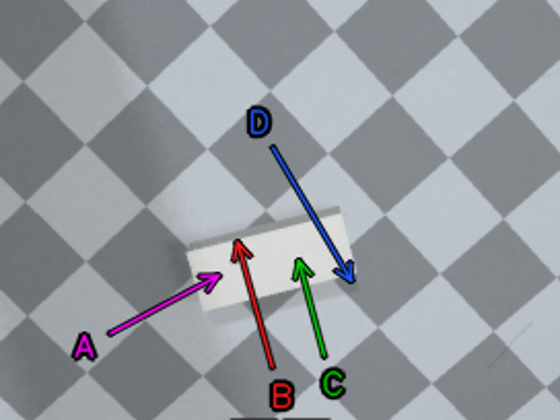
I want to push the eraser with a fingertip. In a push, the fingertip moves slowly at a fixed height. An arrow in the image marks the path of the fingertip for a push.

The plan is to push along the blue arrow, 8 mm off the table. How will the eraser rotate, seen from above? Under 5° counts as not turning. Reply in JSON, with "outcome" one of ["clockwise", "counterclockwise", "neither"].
{"outcome": "clockwise"}
